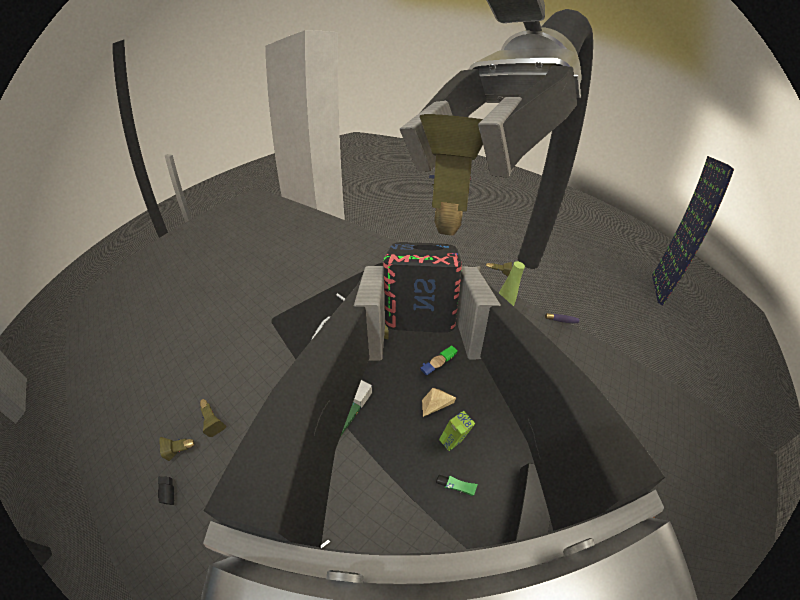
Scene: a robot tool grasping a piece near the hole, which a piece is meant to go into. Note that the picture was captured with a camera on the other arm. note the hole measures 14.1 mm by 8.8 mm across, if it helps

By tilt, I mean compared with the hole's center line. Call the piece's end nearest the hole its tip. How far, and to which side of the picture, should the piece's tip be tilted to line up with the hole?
3.2° to the right
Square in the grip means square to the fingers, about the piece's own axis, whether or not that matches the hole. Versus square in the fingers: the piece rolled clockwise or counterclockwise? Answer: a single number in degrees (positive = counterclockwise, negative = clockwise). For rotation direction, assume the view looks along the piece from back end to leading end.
29.6
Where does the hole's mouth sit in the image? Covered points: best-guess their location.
(427, 247)
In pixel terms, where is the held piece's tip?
(446, 234)
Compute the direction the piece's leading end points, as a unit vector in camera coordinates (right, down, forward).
[-0.06, 0.90, 0.43]
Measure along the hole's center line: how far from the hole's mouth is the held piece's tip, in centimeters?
0.58 cm
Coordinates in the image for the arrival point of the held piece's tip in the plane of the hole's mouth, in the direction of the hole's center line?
(445, 246)
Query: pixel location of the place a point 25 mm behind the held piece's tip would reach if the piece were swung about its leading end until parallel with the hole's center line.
(449, 179)
